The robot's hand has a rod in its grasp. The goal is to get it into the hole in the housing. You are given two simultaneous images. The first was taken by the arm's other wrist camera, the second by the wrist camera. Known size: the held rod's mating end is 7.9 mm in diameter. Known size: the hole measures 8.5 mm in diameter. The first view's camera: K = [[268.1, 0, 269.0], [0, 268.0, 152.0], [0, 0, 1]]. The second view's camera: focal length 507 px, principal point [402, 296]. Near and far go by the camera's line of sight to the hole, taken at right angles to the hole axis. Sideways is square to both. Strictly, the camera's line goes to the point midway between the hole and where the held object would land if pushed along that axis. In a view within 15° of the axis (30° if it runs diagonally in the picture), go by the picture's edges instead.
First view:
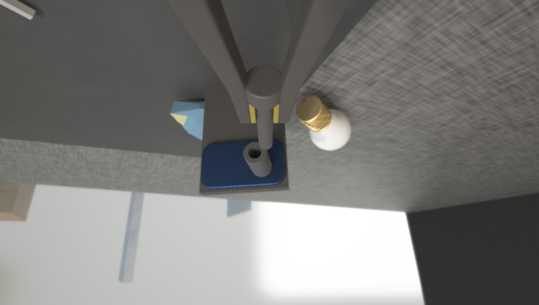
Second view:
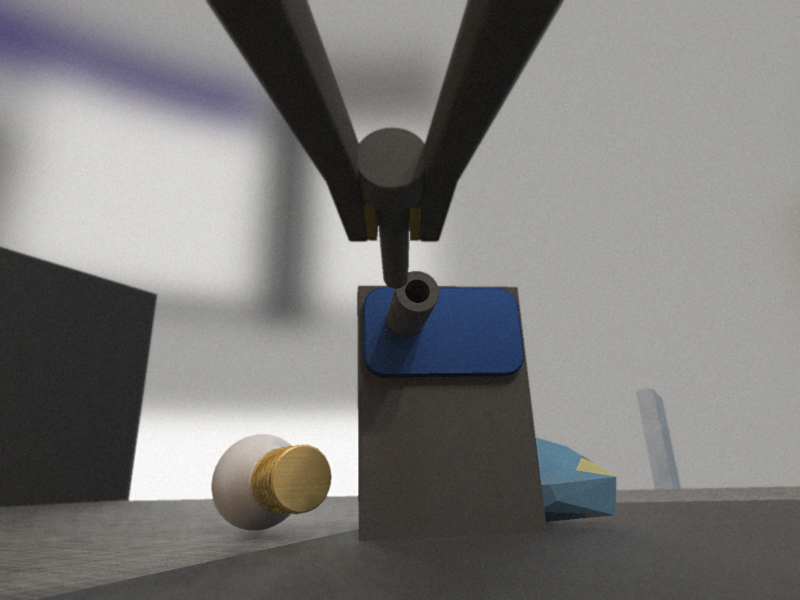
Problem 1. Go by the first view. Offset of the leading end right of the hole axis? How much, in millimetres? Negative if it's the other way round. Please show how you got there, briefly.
Leading end at [265, 143], hole at [254, 152]
Gap along the axis ≈ 12.7 mm
Pushed straight in, it lands at [268, 151]
Its miss has a component of 13.1 px right
Scale that way ≈ 1.58 px/mm
Offset = 13.1 / 1.58 = 8.3 mm
Answer: +8.3

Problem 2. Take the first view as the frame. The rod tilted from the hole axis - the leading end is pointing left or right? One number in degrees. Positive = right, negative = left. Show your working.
Leading end at [265, 143]
50 mm back along its center line: [264, 97]
If it were straight, that would be at [249, 97]
The difference has a component of 13.0 px right
At about 2.41 px/mm, that's 13.0 / 2.41 = 5.4 mm
Its back end leans asin(5.4 / 50) = 6° that way, so its leading end points left
Answer: -6

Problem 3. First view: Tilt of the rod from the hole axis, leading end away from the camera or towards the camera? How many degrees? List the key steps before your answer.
If it were straight, the rod would be seen about 24° from end-on
It's seen about 22° from end-on
Its back end leans 24 - 22 = 2° towards the camera, so its leading end points away from the camera
Answer: 2 degrees away
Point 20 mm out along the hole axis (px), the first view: [248, 139]
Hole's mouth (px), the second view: [417, 291]
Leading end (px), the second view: [395, 277]
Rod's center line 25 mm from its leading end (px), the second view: [394, 240]
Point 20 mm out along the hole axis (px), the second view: [427, 267]
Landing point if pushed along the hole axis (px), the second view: [391, 291]
